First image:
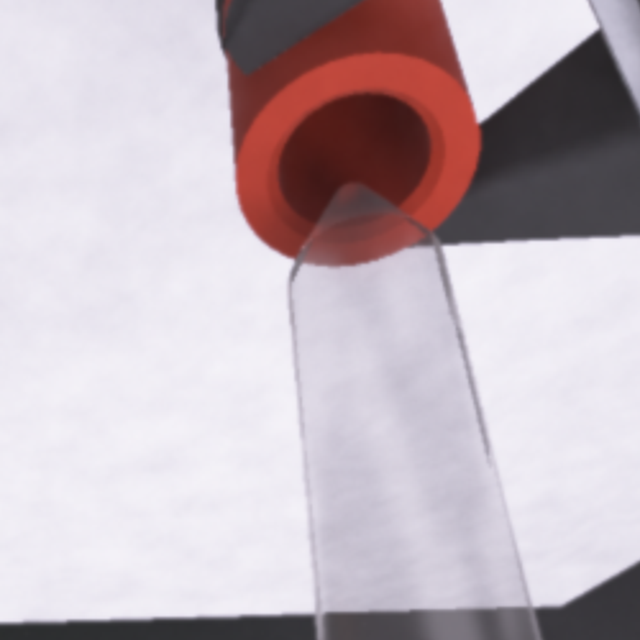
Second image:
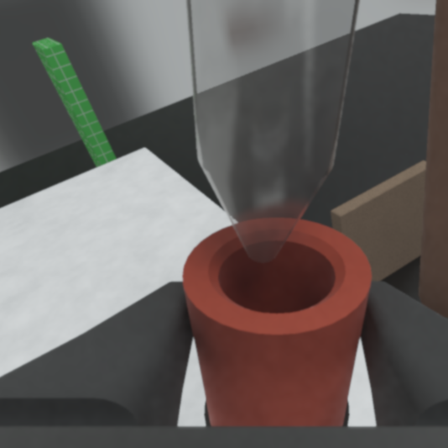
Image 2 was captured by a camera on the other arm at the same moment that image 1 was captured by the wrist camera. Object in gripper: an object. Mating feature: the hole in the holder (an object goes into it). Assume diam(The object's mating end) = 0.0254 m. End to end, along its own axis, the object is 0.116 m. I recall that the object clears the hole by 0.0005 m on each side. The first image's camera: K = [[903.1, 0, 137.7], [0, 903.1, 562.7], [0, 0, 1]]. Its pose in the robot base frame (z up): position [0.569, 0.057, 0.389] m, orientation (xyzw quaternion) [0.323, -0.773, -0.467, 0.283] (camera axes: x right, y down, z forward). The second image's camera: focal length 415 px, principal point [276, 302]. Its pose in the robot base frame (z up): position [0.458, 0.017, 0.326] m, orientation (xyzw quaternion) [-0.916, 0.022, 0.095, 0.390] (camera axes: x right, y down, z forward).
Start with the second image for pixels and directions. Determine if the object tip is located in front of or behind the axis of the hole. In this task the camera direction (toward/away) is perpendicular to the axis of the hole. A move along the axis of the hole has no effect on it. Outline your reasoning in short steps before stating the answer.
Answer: The second image: leading end at [262, 253], hole at [276, 266]
The first image: leading end at [351, 198], hole at [354, 172]
Let g be the gap along the axis, d the offset away from the second image's camera, and s the offset to the right in the second image
s ≈ -3.3 mm
In the second image it looks 2.8 mm out along the axis: 0.8 g + 0.61 d + 0.01 s = 2.8
In the first image it looks -1.3 mm across the axis (right is positive): -0.92 d - 0.4 s = -1.3
Solving: g = 1.4 mm, d = 2.8 mm
So: Behind

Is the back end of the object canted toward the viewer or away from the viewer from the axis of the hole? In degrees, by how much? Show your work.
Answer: If it were straight, the object would be seen about 54° from end-on
It's seen about 53° from end-on
Its back end leans 54 - 53 = 1° toward the viewer, so its leading end points away from the viewer
So: 1° toward
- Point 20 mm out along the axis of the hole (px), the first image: [368, 249]
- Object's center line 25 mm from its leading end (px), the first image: [366, 290]
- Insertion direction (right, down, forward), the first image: [0.01, -0.86, 0.52]
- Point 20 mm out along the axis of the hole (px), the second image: [276, 182]
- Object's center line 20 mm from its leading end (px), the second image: [265, 169]
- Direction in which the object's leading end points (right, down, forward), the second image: [-0.06, 0.73, 0.69]
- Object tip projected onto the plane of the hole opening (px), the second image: [262, 259]
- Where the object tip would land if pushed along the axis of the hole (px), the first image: [350, 193]

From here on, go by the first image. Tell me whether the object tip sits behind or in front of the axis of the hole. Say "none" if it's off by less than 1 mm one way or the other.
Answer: Behind

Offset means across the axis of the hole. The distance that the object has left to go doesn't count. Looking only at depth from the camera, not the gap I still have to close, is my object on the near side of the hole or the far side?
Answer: It's on the far side.
